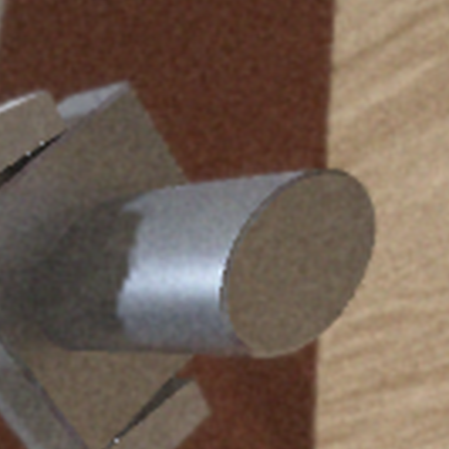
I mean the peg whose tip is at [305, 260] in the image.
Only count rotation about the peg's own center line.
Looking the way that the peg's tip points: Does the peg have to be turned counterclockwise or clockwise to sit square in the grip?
Counterclockwise

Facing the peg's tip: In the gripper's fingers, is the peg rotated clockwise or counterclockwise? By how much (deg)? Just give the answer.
Counterclockwise, 7.5°

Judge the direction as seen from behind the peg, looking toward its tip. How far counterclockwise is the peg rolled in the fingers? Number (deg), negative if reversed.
-7.5

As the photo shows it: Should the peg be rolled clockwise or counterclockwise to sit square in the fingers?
Clockwise
